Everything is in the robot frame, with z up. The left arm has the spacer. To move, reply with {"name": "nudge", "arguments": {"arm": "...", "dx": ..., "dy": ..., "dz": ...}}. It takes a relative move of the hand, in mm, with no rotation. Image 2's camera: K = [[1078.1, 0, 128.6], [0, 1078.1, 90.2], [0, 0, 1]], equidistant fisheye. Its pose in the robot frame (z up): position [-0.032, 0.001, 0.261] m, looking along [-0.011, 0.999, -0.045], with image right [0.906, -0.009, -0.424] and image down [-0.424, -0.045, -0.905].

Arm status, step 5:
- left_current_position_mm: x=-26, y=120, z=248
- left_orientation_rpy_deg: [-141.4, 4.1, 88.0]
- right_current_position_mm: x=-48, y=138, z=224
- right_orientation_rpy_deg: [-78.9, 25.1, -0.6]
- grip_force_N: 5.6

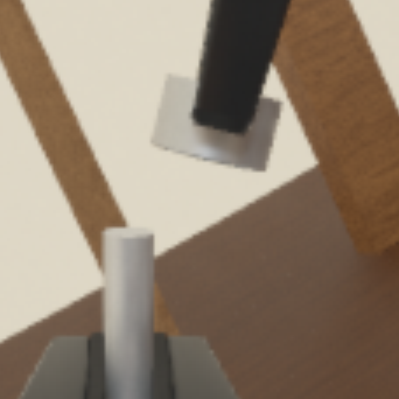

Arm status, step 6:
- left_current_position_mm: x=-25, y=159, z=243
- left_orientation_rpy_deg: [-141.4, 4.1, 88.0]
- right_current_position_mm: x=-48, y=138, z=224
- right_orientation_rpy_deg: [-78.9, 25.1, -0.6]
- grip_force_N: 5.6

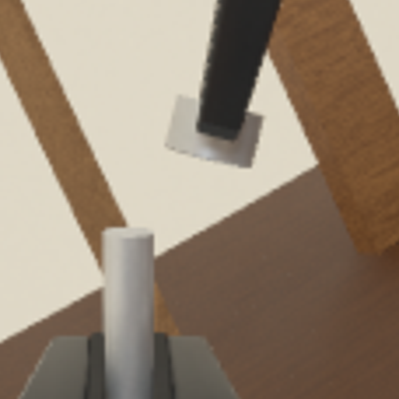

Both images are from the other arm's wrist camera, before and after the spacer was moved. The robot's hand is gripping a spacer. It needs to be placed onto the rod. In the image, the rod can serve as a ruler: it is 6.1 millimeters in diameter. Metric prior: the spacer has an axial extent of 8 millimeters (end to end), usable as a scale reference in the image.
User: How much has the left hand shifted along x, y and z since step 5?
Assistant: x=1, y=39, z=-5
